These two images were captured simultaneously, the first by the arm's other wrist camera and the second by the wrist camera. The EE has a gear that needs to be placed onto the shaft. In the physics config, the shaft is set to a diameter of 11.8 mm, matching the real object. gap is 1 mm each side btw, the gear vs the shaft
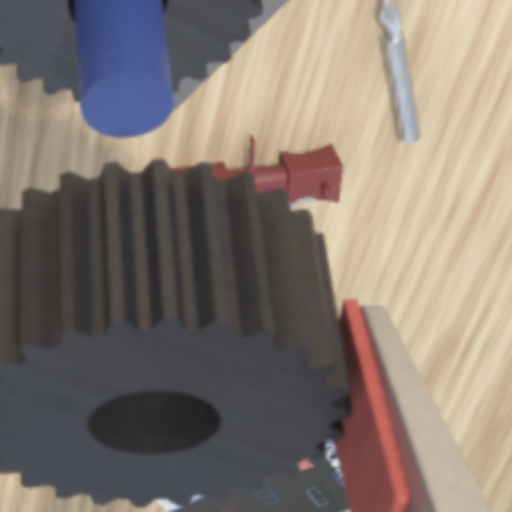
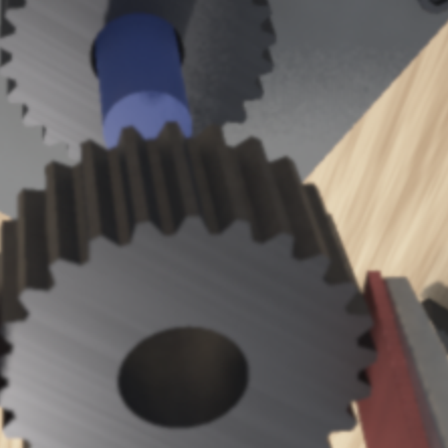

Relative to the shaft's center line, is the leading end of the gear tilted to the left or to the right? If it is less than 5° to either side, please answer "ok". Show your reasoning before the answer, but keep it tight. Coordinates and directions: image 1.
Leading end at (144, 272)
10 mm back along its center line: (149, 349)
If it were straight, that would be at (150, 346)
The difference has a component of 2.0 px to the left
At about 9.34 px/mm, that's 2.0 / 9.34 = 0.2 mm
Its rear end leans asin(0.2 / 10) = 1° that way, so its leading end points to the right
Answer: ok

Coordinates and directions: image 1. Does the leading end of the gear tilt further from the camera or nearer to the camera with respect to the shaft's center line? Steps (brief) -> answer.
Leading end at (144, 272)
10 mm back along its center line: (149, 349)
If it were straight, that would be at (150, 346)
The difference has a component of 2.5 px further from the camera
At about 5.24 px/mm, that's 2.5 / 5.24 = 0.5 mm
Its rear end leans asin(0.5 / 10) = 3° that way, so its leading end points nearer to the camera
Answer: nearer

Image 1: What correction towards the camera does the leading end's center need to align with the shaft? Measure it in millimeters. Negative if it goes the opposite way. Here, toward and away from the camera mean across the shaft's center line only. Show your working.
Image 1: leading end at (144, 272), shaft at (126, 106)
Image 2: leading end at (164, 272), shaft at (147, 129)
Let g be the gap along the axis, d the offset away from image 1's camera, and s the offset to the right in image 1
s ≈ 0.3 mm
In image 1 it looks 18.8 mm out along the axis: 0.72 g + 0.7 d = 18.8
In image 2 it looks 16.7 mm out along the axis: 0.54 g - 0.84 d - 0.03 s = 16.7
Solving: g = 28.0 mm, d = -1.9 mm
Answer: -1.9

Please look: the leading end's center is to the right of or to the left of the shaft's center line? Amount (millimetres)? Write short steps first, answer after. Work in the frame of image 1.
Leading end at (144, 272), shaft at (126, 106)
Gap along the axis ≈ 28.1 mm
Pushed straight on, it lands at (128, 95)
Its miss has a component of 2.7 px to the right
Scale that way ≈ 7.96 px/mm
Offset = 2.7 / 7.96 = 0.3 mm
Answer: 0.3 mm right

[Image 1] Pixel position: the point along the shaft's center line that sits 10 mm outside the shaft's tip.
(132, 164)

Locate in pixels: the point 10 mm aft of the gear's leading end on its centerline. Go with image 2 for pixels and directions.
(173, 325)

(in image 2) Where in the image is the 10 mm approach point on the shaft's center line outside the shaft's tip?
(153, 171)

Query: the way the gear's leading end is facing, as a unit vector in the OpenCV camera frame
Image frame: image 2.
[-0.02, -0.52, 0.85]

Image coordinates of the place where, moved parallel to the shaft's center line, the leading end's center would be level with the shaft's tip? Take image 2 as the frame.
(146, 141)

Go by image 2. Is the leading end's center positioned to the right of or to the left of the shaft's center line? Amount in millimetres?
0.4 mm left

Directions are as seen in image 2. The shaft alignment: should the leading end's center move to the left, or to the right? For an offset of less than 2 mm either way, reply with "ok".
ok
